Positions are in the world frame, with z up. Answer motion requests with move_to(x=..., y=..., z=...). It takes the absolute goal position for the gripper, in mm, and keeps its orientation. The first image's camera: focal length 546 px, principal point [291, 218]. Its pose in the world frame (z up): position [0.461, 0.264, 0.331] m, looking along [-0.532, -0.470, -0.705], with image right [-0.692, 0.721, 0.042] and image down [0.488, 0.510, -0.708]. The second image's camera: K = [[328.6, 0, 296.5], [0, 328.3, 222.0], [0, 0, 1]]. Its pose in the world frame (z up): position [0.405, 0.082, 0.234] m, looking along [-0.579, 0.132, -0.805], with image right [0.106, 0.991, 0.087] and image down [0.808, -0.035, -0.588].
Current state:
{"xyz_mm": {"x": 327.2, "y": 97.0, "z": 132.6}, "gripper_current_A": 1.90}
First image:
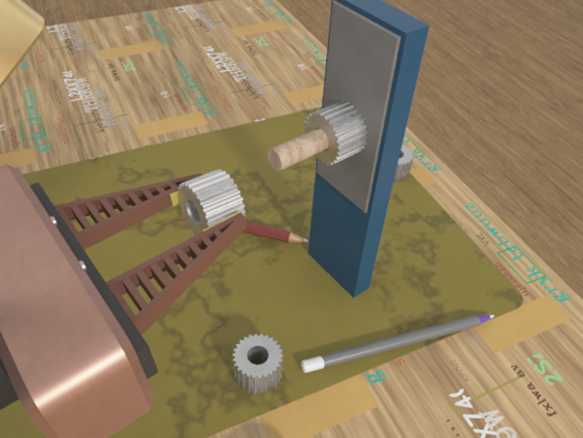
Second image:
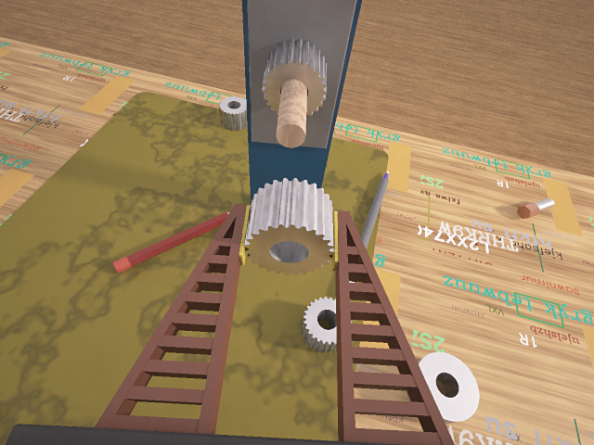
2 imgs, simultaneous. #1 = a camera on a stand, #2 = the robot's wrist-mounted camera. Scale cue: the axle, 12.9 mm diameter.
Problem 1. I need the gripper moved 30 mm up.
move_to(x=327.2, y=97.0, z=162.6)

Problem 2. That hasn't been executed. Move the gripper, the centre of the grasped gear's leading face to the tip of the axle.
move_to(x=294.8, y=98.9, z=141.6)
